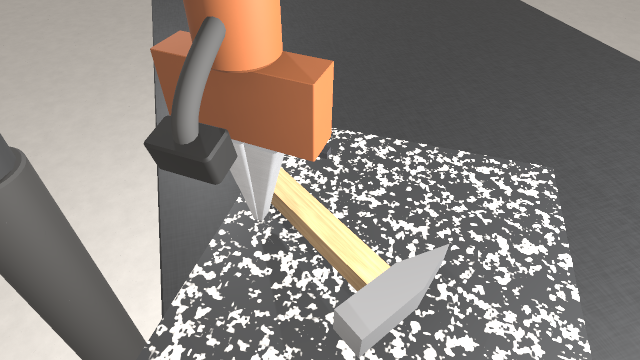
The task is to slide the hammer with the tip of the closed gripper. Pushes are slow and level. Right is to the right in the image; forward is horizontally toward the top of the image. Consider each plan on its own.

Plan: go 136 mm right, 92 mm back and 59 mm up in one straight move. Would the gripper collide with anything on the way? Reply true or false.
false

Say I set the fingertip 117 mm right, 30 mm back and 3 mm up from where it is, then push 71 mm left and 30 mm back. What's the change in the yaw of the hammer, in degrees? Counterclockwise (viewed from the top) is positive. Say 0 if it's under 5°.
44

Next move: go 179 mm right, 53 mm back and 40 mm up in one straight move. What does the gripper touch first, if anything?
The hammer

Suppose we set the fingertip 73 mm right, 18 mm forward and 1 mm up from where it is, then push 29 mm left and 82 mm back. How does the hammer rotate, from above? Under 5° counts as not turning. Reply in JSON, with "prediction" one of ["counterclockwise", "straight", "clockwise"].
{"prediction": "counterclockwise"}

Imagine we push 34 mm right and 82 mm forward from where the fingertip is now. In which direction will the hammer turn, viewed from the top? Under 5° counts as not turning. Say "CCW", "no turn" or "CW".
CW
